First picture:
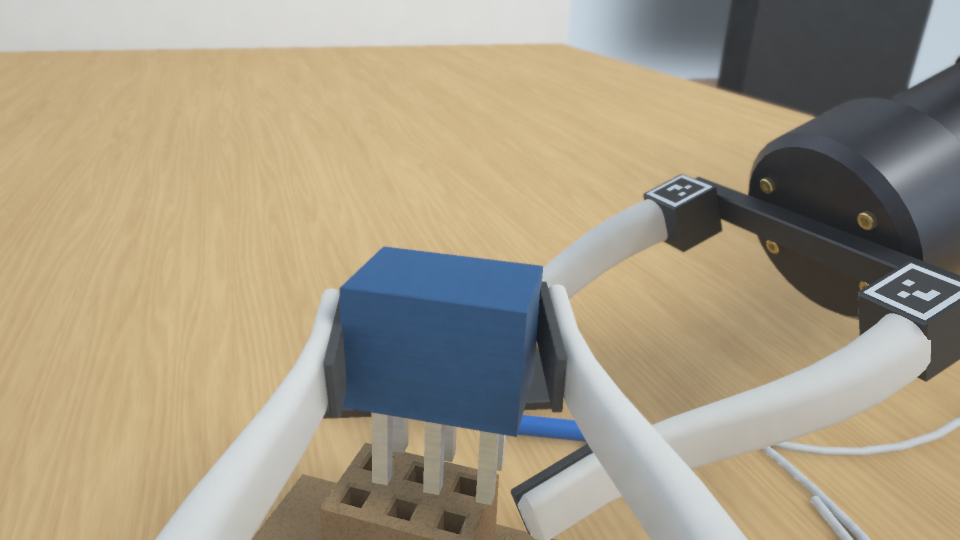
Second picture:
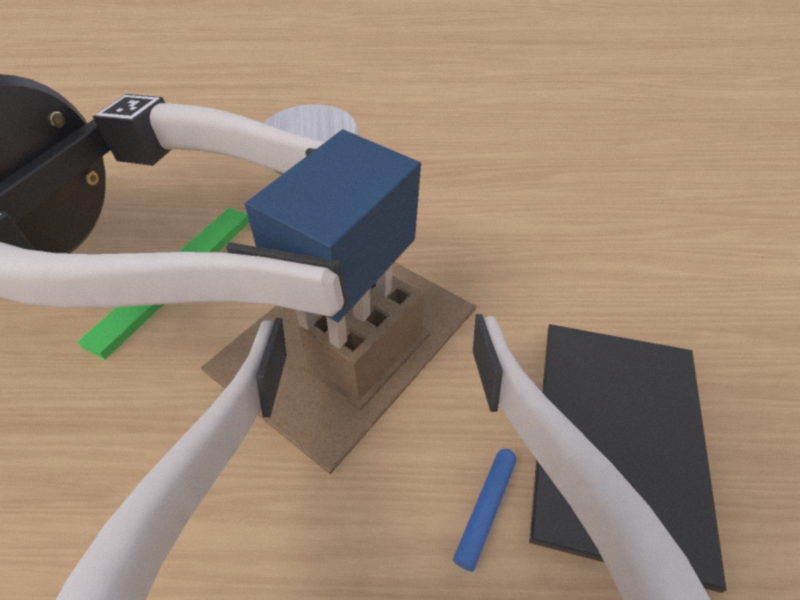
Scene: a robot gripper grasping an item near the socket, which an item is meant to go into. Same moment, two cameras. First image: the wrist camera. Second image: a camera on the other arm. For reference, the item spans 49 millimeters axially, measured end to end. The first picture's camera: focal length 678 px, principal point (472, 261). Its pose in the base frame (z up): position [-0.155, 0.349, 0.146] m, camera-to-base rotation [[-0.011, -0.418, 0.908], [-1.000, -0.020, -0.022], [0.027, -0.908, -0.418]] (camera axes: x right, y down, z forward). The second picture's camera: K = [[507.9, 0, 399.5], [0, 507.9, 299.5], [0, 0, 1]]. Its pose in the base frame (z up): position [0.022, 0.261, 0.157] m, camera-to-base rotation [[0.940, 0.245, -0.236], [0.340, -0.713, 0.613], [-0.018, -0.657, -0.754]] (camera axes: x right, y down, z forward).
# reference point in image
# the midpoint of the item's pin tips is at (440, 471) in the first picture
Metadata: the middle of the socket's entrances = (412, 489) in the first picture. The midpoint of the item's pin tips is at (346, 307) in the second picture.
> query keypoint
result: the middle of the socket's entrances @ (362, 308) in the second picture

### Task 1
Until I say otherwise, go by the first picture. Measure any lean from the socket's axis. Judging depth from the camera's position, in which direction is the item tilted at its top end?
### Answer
Away from the camera's position
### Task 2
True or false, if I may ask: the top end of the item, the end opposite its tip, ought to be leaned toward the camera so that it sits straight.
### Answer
True
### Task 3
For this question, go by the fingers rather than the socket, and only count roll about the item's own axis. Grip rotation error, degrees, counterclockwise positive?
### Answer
-15°
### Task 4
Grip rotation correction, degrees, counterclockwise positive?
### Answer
+15°
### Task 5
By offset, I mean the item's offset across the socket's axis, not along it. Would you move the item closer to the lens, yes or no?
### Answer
No
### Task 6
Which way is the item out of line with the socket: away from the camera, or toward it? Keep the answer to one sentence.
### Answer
It is out of line toward the camera.
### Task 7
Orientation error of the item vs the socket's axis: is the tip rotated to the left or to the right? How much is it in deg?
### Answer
1° left
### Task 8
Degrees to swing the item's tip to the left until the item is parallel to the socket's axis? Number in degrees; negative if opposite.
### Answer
-1
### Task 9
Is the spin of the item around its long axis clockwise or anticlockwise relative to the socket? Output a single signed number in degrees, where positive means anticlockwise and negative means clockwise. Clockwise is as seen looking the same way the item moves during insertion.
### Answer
5
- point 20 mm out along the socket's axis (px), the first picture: (411, 422)
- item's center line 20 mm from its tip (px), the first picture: (442, 397)
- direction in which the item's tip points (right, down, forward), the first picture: [-0.05, 0.93, 0.36]
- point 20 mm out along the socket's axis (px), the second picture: (357, 266)
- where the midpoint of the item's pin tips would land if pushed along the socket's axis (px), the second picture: (348, 321)
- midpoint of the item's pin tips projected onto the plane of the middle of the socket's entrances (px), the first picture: (439, 495)
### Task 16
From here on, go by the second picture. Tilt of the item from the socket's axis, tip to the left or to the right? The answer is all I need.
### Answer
left
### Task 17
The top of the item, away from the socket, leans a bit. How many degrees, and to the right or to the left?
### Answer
3° to the right
